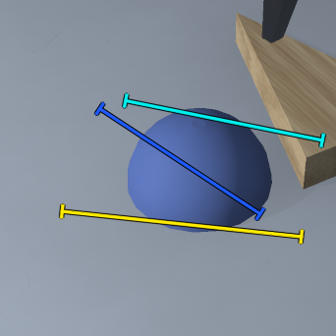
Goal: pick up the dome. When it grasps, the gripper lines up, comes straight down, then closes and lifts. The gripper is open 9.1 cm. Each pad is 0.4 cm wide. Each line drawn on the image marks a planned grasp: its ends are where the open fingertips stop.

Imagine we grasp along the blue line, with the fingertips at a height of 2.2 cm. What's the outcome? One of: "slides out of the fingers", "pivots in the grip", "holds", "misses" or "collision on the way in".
slides out of the fingers
